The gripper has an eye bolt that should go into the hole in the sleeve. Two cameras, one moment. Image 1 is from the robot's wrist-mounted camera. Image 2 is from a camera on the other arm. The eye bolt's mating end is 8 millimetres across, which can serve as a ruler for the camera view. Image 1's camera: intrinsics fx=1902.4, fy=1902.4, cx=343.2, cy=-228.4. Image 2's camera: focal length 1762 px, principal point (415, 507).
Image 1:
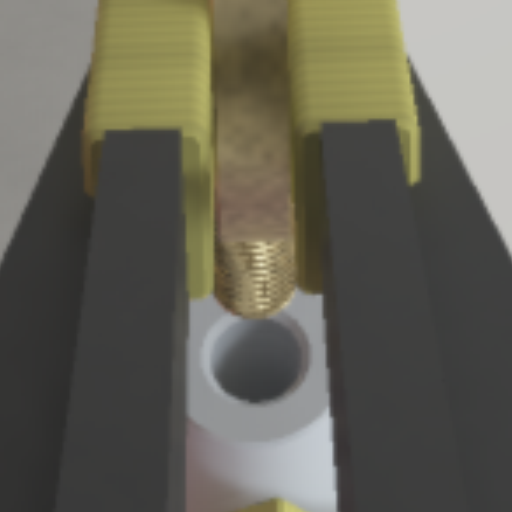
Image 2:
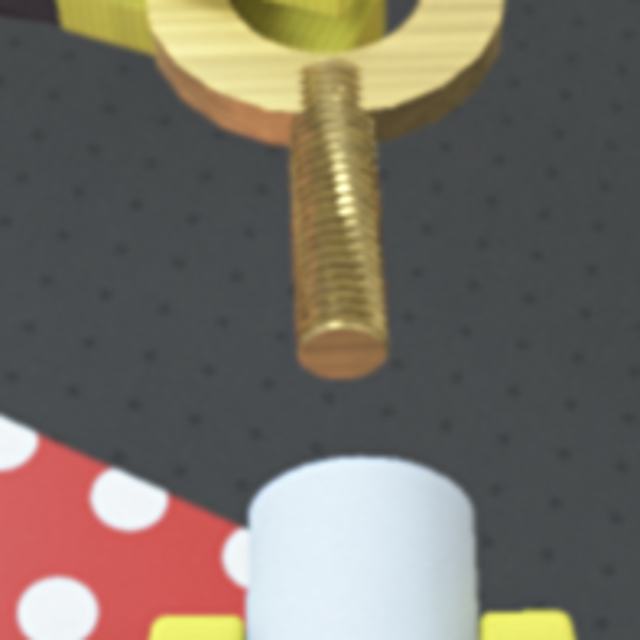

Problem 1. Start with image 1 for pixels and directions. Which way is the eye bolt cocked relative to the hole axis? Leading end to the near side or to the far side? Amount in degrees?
far side, 2°

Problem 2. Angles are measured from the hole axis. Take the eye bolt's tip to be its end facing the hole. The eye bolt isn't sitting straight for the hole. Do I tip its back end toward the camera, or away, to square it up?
Away

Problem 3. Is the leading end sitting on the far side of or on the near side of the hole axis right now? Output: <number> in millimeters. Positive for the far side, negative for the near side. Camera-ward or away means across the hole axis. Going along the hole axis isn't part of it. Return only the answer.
-1.4

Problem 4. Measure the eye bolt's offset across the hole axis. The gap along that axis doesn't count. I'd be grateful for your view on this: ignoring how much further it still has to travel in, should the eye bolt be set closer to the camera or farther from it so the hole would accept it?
farther

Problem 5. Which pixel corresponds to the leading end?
(253, 280)

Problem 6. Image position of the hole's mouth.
(256, 355)

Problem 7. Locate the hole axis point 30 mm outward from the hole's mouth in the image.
(252, 180)

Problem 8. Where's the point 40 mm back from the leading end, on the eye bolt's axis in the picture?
(247, 14)

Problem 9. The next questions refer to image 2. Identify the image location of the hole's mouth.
(361, 515)

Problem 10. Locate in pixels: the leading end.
(343, 353)

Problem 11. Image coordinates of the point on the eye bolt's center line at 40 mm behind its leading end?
(326, 24)

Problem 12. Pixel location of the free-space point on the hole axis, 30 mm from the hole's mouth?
(358, 230)

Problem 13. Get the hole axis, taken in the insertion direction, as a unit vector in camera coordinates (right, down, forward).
[0.03, 0.85, -0.52]

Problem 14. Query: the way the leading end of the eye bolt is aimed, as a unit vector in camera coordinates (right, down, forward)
[0.06, 0.85, -0.52]

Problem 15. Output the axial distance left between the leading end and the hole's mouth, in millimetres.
16.3 mm

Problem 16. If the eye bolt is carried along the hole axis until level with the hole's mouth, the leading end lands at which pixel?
(343, 516)

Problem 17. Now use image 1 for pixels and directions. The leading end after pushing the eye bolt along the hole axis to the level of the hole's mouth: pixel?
(255, 369)

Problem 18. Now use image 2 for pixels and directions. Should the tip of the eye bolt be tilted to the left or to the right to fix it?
The tip should be tilted to the left.

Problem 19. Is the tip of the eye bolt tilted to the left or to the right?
The tip is tilted to the right.
